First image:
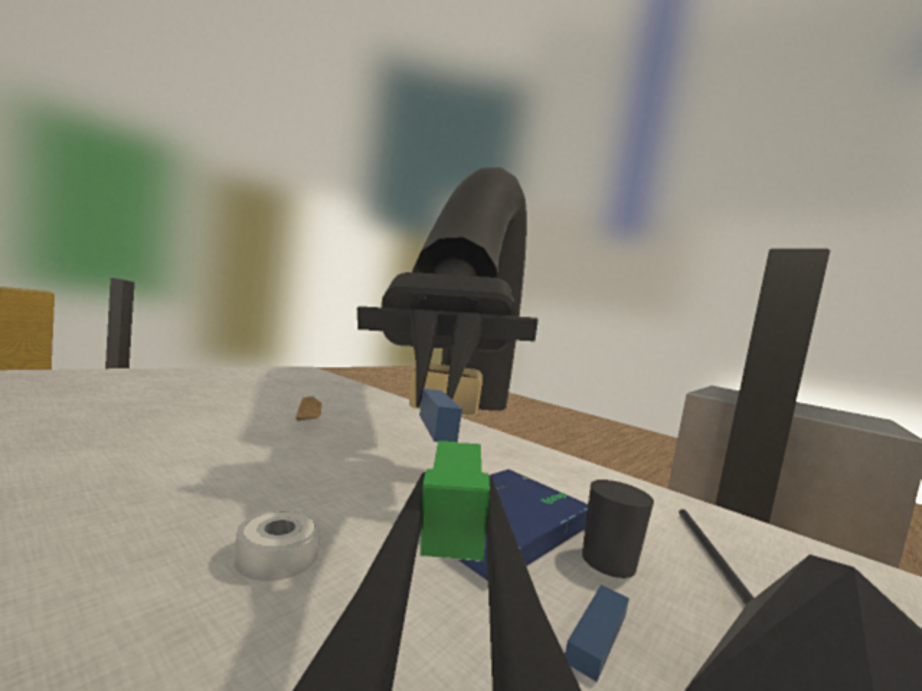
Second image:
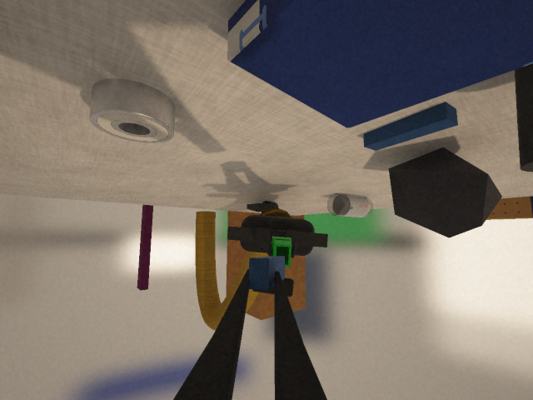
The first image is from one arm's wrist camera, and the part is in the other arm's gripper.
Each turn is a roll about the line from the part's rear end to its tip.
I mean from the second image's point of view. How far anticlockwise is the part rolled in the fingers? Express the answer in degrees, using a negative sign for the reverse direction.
+4
